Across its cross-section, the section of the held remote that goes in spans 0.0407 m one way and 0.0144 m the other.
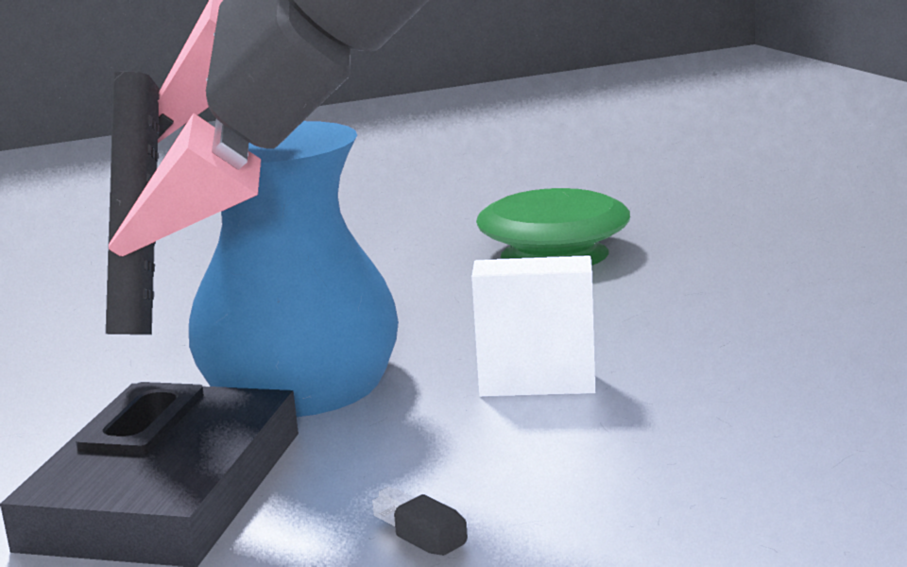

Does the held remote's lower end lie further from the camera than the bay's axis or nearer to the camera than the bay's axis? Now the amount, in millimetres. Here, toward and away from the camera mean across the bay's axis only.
Further, 21 mm
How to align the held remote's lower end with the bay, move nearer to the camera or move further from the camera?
Nearer
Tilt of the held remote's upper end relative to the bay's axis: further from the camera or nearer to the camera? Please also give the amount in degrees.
Further, 21°
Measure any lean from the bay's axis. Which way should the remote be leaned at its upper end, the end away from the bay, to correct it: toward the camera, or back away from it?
Toward the camera
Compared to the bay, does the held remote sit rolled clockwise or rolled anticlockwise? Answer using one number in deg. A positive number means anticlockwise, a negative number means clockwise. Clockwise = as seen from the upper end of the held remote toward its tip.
19
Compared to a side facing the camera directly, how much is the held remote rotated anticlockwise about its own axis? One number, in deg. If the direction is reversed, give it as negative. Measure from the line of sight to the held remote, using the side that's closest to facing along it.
-9
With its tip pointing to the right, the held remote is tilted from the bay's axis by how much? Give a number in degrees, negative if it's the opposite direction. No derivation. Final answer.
-11
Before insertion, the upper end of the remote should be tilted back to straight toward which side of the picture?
Left
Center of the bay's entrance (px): [141, 411]
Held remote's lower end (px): [129, 334]
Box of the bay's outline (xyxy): [105, 390, 176, 435]
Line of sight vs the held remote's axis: 90°
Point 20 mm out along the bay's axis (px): [134, 367]
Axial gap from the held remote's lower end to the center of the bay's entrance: 27 mm
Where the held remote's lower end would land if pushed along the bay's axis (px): [138, 392]
